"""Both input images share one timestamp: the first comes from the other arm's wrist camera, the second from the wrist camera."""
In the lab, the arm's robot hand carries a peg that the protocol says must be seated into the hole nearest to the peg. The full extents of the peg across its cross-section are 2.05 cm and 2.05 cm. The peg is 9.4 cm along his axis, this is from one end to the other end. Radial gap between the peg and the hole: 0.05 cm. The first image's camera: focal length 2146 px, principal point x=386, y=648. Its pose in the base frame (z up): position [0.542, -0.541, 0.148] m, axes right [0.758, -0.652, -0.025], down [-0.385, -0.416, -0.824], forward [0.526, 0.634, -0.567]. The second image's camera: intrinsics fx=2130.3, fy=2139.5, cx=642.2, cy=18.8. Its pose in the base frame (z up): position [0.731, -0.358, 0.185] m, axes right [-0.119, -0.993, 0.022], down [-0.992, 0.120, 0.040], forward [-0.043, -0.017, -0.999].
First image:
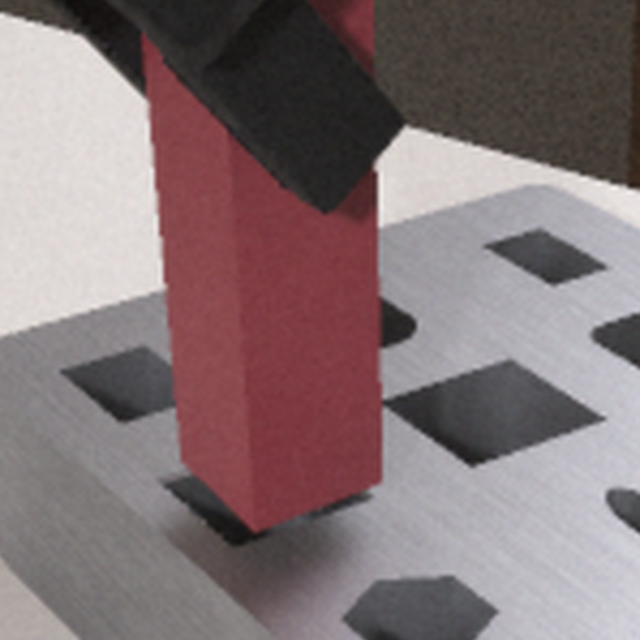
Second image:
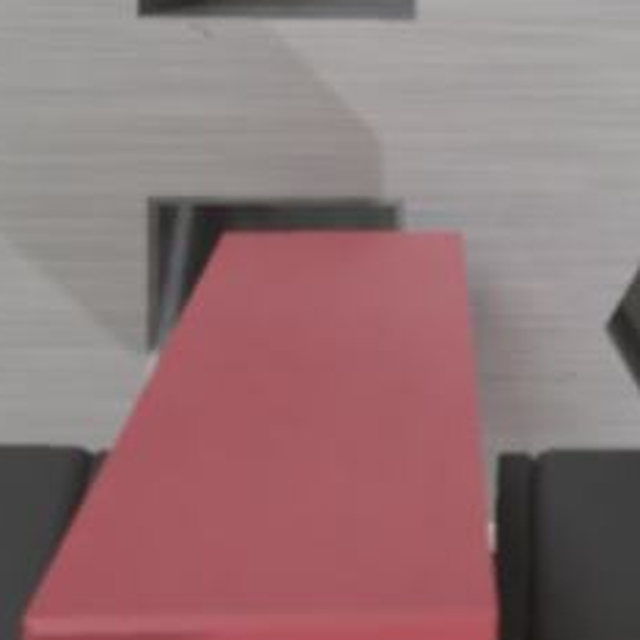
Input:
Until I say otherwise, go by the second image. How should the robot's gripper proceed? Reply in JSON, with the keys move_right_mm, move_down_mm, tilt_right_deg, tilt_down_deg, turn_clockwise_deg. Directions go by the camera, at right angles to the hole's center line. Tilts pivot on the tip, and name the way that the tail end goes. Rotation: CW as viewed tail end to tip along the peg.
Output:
{"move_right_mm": -6.9, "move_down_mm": -0.9, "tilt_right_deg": -5, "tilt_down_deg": -2, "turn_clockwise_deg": 0}
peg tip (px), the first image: x=281, y=474
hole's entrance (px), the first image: x=263, y=488
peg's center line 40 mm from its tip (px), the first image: x=266, y=216
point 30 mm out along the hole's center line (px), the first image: x=250, y=296
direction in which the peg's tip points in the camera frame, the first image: [0.02, 0.77, 0.64]
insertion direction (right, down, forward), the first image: [0.03, 0.82, 0.57]
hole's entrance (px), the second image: x=275, y=325
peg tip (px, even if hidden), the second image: x=344, y=347
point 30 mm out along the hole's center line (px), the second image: x=216, y=397
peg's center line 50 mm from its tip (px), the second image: x=314, y=529
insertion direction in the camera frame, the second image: [-0.02, -0.04, 1.00]
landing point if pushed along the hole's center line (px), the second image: x=351, y=334
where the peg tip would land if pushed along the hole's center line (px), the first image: x=283, y=510

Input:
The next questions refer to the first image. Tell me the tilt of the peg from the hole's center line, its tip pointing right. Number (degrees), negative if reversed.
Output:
0
